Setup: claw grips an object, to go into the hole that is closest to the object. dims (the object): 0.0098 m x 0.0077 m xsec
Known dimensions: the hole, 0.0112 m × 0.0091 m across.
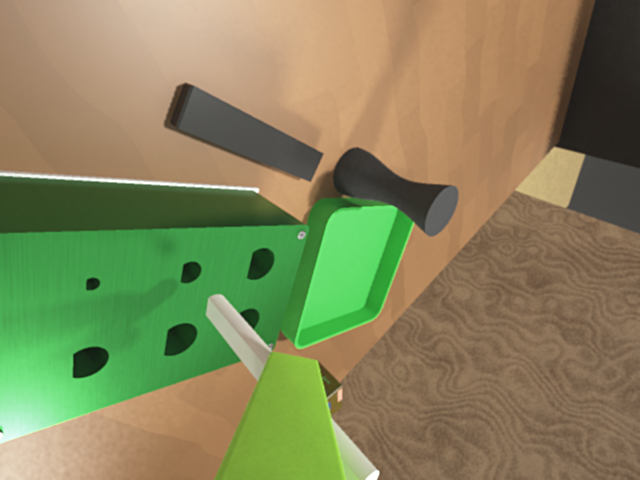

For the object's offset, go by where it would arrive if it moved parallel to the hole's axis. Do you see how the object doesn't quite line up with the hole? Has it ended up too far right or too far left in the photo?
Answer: It's ended up too far left.
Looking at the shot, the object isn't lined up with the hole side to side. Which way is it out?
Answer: Left
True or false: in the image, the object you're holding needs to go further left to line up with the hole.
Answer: False
